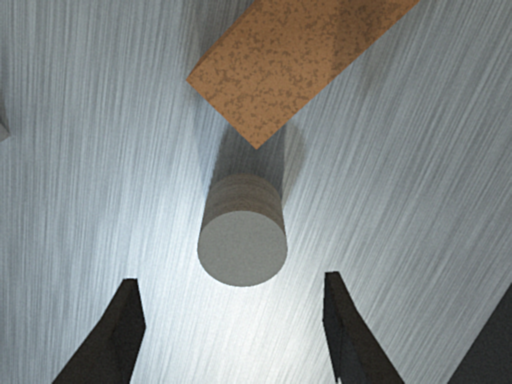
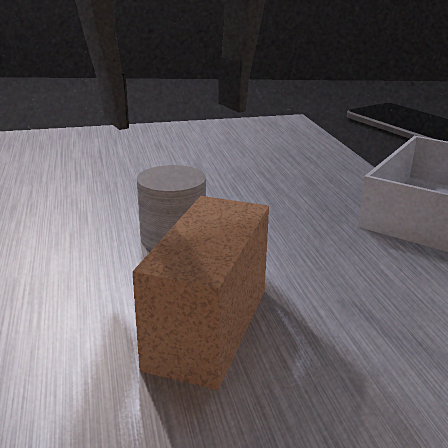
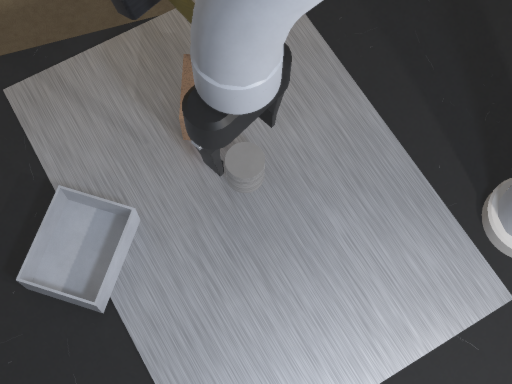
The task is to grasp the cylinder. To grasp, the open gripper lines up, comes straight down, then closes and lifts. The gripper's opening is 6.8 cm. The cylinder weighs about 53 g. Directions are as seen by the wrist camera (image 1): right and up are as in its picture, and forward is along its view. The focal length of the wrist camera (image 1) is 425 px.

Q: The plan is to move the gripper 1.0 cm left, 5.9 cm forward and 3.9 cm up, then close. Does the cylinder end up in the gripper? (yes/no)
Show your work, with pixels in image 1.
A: Open fingertips: (152, 197) and (284, 192)
Their height above the table: 1.1 cm
Way in: clear.
The fingers overlap it by 3.1 cm from their tips.
Width at the pads: 4.1 cm
Once gripped, the pads press on it about 5° from head-on.
Weight: about 53 g
Center of mass: (242, 227), 1.3 cm horizontally from the middle of where it's gripped
The pads can hold that.
Answer: yes

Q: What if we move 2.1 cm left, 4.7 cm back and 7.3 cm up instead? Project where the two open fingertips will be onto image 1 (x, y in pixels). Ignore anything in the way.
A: (15, 74) and (272, 65)

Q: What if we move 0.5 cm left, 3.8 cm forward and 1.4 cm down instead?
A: (152, 311) and (298, 306)

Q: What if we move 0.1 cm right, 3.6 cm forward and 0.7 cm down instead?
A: (165, 299) and (313, 294)

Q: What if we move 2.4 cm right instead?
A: (205, 303) and (386, 297)

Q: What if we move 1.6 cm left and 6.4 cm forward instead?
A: (144, 272) and (273, 267)

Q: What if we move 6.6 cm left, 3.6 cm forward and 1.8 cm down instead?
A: (19, 321) and (167, 316)
